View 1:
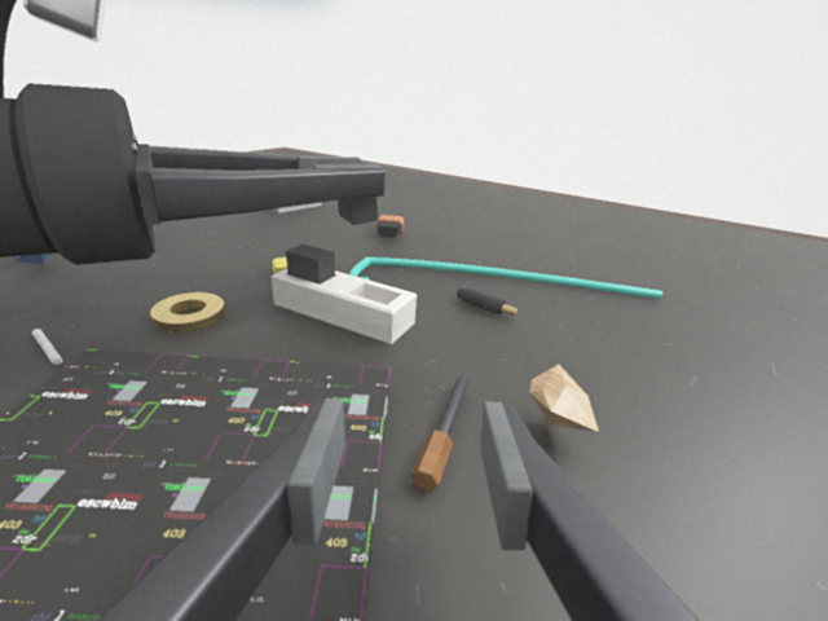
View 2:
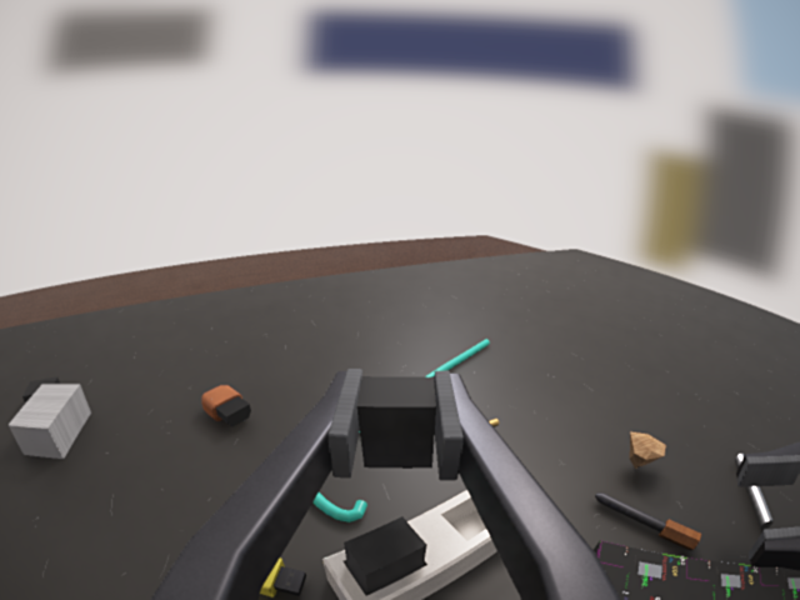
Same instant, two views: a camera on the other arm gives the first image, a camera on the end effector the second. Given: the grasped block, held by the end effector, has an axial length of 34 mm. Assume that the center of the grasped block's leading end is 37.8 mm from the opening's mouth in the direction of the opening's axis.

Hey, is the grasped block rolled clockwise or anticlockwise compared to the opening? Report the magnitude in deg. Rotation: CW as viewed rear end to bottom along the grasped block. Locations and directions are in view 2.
34 degrees clockwise

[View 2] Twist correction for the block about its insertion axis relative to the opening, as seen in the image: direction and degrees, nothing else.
counterclockwise 34°

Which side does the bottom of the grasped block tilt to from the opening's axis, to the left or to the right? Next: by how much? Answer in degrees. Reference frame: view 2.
2 degrees right

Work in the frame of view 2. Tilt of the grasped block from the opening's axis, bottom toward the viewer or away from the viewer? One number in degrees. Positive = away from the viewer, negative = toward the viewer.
6

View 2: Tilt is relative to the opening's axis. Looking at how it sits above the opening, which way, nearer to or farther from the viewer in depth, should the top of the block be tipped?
Away from the viewer

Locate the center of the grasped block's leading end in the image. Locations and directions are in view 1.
x=358, y=218

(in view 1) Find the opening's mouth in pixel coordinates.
x=375, y=293

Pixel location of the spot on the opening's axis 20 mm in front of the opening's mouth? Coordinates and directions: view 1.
x=375, y=264

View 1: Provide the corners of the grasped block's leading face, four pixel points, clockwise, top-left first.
x=339, y=215, x=362, y=211, x=378, y=220, x=353, y=225

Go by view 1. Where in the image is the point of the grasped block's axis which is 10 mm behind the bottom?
x=356, y=203

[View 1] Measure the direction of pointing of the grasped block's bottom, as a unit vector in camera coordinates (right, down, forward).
[0.04, 0.87, 0.49]

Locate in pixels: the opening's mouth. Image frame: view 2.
x=477, y=513

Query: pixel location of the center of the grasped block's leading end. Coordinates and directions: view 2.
x=398, y=452

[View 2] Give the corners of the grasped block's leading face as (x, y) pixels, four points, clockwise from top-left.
x=367, y=437, x=430, y=437, x=432, y=468, x=364, y=467

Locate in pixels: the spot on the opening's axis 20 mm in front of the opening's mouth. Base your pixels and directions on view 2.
x=484, y=486

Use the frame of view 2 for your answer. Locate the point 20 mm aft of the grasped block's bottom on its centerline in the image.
x=397, y=418

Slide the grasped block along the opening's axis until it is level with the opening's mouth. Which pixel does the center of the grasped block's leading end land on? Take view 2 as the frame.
x=396, y=506

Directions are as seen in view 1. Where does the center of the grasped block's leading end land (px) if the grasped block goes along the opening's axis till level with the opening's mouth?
x=358, y=270

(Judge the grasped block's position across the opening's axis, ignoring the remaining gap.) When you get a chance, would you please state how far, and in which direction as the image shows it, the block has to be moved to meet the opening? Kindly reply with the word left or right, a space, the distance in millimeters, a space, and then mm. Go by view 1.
right 11.5 mm
